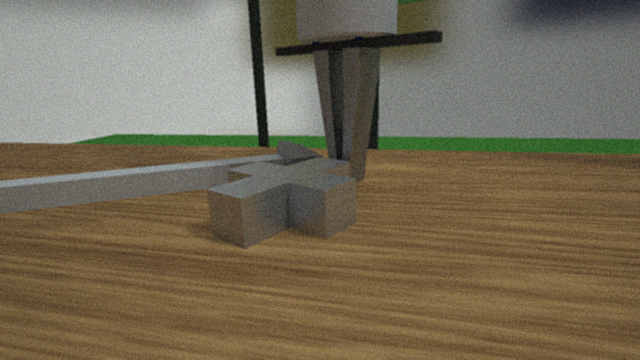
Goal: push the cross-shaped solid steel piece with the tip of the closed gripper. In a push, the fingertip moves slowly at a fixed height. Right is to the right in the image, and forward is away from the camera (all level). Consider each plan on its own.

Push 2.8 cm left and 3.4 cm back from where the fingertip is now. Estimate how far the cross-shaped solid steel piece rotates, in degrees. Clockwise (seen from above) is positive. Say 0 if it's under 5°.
0

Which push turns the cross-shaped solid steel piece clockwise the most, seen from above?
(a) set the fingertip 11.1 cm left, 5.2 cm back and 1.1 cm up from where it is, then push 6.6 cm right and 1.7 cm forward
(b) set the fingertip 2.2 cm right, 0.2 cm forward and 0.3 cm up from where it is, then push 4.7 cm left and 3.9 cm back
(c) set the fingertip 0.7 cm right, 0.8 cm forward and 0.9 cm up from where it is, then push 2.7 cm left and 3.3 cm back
(a)

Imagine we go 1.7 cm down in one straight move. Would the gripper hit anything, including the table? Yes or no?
Yes

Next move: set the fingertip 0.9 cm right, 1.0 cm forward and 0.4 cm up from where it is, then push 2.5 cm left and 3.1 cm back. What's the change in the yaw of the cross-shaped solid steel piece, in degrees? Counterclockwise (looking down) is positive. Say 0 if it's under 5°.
0

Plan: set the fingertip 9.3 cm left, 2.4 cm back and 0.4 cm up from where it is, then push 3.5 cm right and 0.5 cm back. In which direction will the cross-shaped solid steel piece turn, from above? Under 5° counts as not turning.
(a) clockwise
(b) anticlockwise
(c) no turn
a
